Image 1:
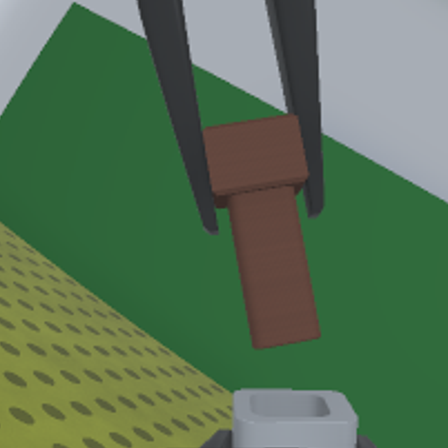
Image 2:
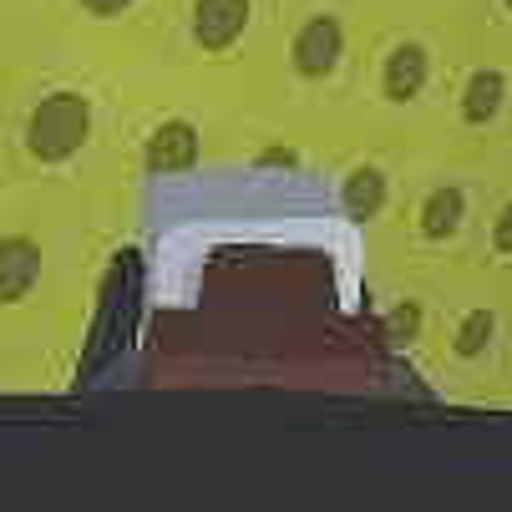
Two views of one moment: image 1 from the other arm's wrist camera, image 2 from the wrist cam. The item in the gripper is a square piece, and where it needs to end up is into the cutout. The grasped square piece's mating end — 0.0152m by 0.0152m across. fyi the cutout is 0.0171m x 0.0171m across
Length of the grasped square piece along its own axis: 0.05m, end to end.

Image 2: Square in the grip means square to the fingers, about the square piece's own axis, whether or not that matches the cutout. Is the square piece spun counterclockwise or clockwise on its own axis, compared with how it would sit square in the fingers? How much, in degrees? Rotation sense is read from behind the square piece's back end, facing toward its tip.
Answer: 0°
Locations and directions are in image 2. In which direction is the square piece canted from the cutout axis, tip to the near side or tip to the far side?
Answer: Far side
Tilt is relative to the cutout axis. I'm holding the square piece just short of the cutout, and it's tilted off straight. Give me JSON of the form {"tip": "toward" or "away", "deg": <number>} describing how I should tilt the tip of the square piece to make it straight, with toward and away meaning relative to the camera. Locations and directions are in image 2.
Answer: {"tip": "toward", "deg": 14}
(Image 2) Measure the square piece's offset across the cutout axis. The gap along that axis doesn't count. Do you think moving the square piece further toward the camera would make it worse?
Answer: Yes
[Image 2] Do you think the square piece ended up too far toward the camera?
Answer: Yes
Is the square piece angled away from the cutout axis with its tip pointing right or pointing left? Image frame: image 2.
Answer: Right
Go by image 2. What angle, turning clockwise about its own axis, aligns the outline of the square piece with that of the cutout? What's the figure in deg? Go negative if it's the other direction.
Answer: 0
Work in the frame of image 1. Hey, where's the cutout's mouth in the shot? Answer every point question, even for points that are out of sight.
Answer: (288, 405)
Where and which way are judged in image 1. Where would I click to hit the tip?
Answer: (286, 343)
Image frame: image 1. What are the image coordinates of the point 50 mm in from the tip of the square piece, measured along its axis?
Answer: (248, 132)
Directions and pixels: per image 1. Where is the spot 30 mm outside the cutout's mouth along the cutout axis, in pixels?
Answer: (295, 271)
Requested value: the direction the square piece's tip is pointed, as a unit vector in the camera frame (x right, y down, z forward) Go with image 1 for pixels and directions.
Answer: [0.18, 0.97, -0.13]
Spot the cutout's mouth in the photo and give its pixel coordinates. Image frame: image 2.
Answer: (250, 309)
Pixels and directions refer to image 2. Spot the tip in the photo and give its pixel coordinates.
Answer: (268, 306)
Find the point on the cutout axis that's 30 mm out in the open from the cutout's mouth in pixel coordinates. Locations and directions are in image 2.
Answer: (300, 436)
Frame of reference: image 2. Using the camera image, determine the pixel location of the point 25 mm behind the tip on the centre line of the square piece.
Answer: (265, 379)
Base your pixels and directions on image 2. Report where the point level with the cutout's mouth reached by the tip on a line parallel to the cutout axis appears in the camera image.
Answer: (248, 259)
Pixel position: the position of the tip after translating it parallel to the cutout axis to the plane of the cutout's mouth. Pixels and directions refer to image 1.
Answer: (283, 395)
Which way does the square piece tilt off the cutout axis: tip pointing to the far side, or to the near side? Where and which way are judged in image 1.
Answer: Near side
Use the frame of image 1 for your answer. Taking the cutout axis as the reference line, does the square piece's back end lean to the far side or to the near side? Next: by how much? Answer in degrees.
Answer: Far side, 9°
